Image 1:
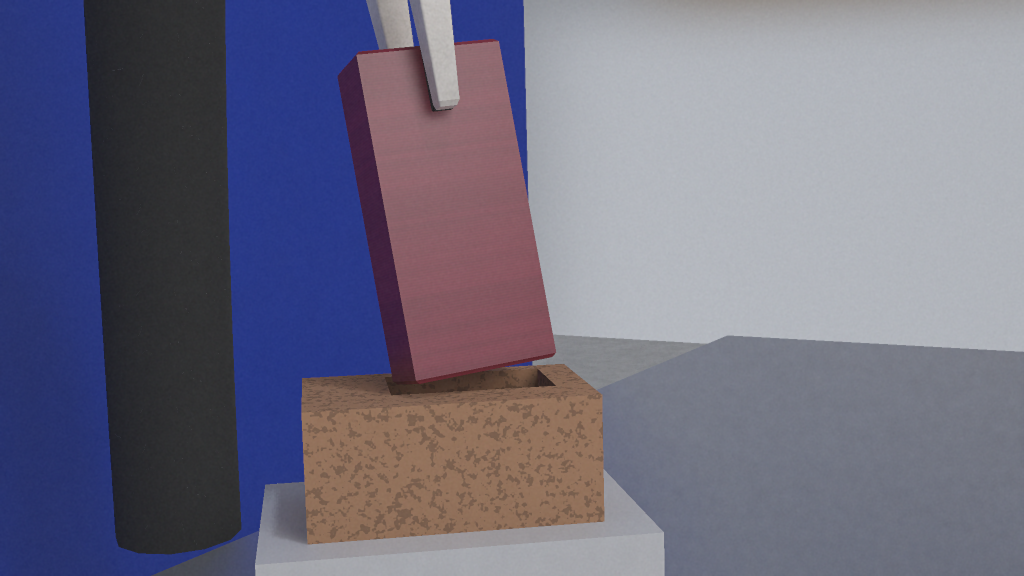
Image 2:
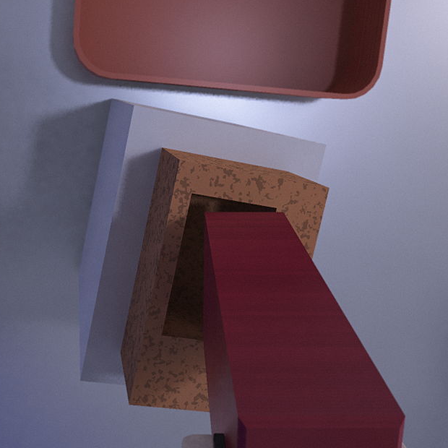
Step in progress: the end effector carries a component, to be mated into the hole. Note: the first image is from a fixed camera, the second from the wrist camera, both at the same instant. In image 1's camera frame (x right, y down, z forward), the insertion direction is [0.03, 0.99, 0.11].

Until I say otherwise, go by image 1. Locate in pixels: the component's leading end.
(474, 371)

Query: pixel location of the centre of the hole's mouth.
(467, 381)

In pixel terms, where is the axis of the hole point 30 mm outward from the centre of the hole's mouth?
(464, 263)

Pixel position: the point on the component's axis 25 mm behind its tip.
(456, 272)

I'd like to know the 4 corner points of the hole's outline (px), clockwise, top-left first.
(384, 377), (537, 368), (556, 385), (390, 395)

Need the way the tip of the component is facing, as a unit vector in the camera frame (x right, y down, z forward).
[0.18, 0.98, -0.02]

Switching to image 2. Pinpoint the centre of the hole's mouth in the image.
(219, 271)

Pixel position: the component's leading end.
(241, 274)

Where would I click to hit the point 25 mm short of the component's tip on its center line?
(254, 321)

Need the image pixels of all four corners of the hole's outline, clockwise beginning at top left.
(191, 193), (276, 208), (245, 345), (161, 335)

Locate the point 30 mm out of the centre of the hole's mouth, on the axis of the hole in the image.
(253, 315)

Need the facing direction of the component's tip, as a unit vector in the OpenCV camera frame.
[0.00, -0.25, 0.97]

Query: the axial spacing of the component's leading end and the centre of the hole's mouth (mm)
3.5

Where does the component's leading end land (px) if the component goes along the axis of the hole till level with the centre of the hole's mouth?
(237, 270)

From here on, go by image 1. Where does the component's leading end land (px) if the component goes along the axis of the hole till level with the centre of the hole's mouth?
(474, 384)

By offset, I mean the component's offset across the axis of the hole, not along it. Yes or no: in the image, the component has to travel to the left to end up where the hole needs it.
Yes

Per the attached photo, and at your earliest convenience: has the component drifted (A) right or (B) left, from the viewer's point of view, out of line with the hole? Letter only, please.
A

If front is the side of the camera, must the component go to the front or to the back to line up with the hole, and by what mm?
To the back, 5.0 mm.

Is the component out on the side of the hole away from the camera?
No

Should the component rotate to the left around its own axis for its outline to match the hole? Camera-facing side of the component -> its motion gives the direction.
Yes

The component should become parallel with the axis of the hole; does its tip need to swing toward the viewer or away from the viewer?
Away

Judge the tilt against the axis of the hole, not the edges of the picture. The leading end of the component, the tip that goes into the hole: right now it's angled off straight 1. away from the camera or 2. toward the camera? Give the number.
2
